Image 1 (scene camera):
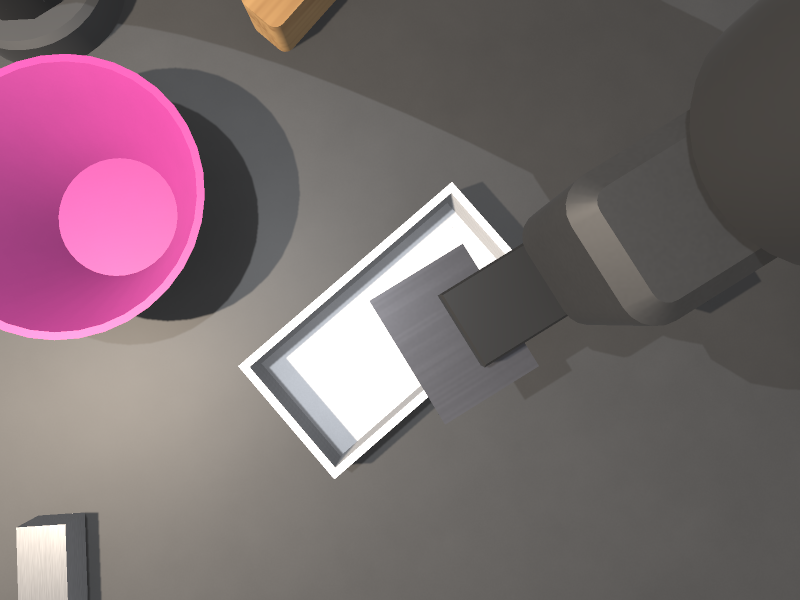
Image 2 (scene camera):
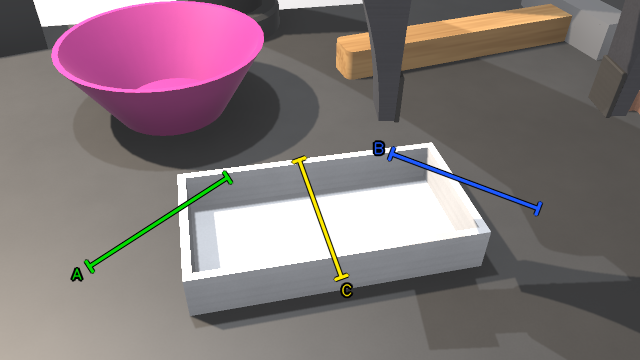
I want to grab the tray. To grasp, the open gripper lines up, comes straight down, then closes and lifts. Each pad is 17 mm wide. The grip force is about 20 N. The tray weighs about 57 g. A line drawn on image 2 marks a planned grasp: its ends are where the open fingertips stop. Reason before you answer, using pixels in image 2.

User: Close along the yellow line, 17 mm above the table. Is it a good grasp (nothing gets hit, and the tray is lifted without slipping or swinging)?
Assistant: Open fingertips: (299, 159) and (341, 277)
Way in: clear.
The fingers overlap it by 6 mm from their tips.
Width at the pads: 72 mm
Once gripped, the pads press on it head-on.
Weight: about 57 g
Center of mass: (325, 224), 4 mm horizontally from the middle of where it's gripped
The pads can hold that.
Answer: Yes
